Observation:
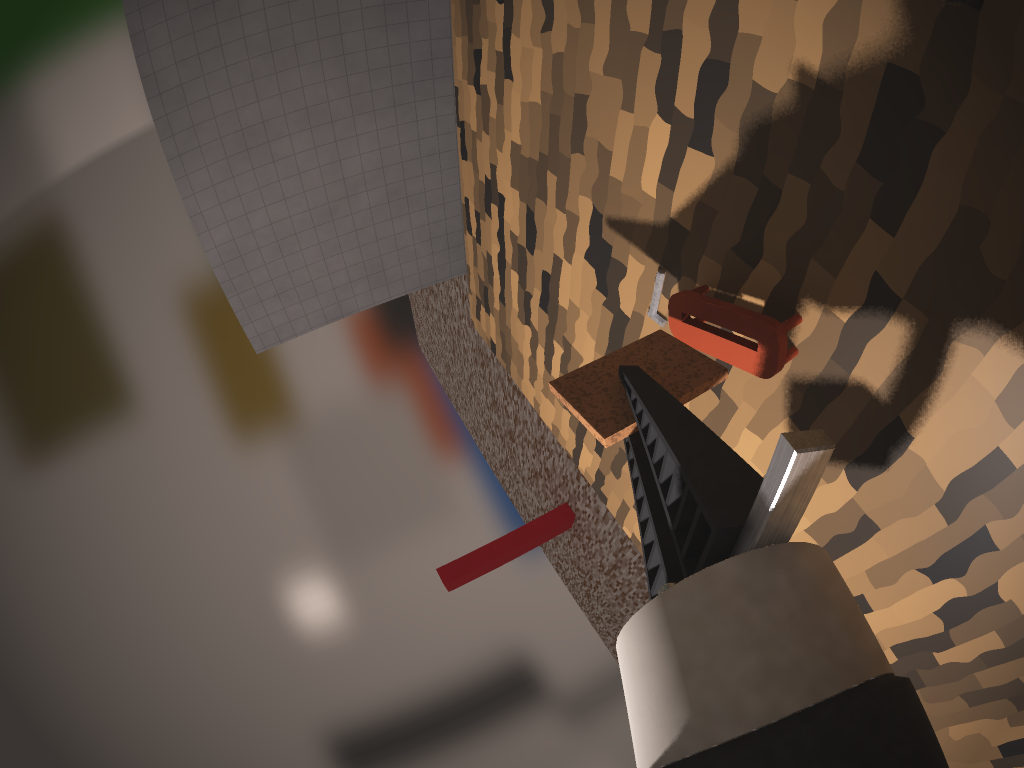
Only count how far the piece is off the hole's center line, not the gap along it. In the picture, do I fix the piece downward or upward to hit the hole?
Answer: Fix it upward in the picture.
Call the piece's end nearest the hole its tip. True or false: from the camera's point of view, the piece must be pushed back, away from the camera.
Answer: False
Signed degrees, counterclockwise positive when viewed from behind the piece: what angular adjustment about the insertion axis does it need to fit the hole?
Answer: +2.4
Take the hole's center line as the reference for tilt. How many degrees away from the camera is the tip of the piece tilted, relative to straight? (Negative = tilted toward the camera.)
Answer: -7.6°
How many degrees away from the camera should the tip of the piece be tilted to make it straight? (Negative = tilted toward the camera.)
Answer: 7.6°
